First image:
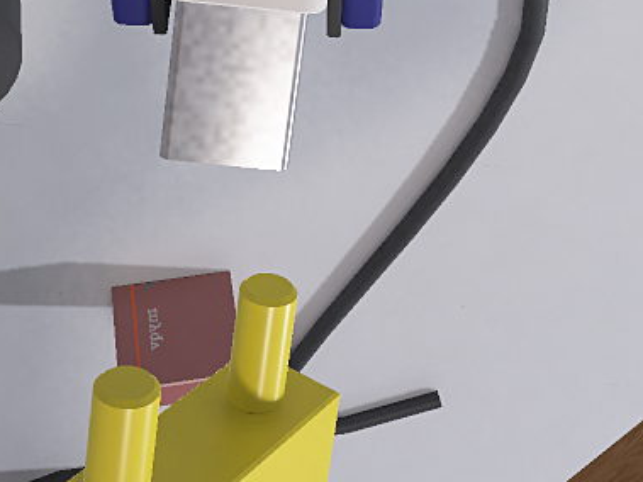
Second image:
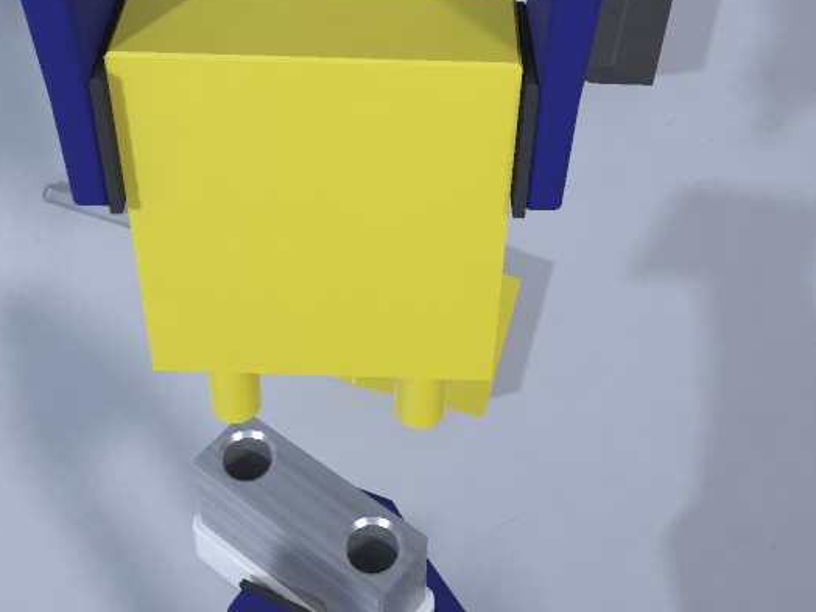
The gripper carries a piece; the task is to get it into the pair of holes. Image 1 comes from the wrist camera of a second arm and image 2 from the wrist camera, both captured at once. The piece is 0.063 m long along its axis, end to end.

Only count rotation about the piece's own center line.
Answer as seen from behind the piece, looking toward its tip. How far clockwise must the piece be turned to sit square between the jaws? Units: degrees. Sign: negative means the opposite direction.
-2

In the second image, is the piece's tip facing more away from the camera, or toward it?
Away

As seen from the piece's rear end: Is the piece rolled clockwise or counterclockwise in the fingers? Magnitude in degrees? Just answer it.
Clockwise, 2 degrees

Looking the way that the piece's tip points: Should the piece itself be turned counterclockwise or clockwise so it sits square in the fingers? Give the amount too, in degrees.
Counterclockwise, 2 degrees
